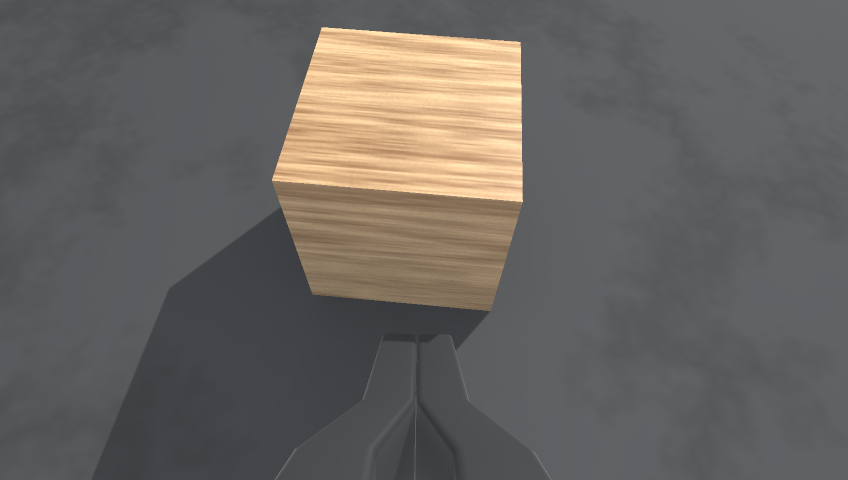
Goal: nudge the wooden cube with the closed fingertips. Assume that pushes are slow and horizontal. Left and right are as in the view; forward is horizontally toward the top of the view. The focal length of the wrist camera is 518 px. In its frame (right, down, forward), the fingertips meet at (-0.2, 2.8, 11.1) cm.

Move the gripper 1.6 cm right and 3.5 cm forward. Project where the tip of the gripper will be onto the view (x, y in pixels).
(482, 235)

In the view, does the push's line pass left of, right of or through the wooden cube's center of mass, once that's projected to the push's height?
Right of it

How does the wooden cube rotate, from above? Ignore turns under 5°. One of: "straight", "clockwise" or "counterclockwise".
counterclockwise
